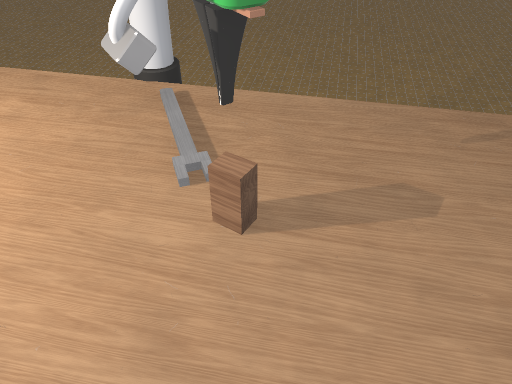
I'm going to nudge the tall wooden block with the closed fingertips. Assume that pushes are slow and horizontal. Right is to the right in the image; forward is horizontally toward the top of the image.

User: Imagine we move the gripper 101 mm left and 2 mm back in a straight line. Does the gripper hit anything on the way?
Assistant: No

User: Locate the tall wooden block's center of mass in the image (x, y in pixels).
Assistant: [233, 193]
